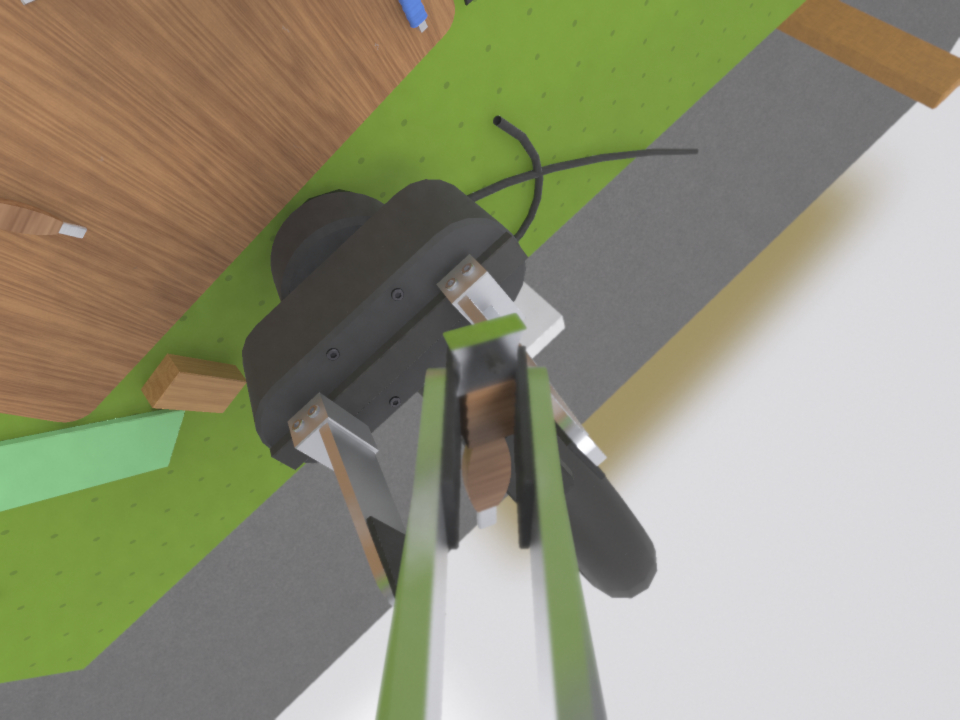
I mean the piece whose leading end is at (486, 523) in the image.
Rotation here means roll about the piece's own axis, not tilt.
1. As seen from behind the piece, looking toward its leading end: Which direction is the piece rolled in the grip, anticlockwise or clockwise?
Anticlockwise

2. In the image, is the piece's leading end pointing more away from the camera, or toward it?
Away

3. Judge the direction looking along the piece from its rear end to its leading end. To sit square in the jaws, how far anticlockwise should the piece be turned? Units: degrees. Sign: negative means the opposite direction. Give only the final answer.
-22

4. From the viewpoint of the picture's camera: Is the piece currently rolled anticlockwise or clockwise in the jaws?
Anticlockwise
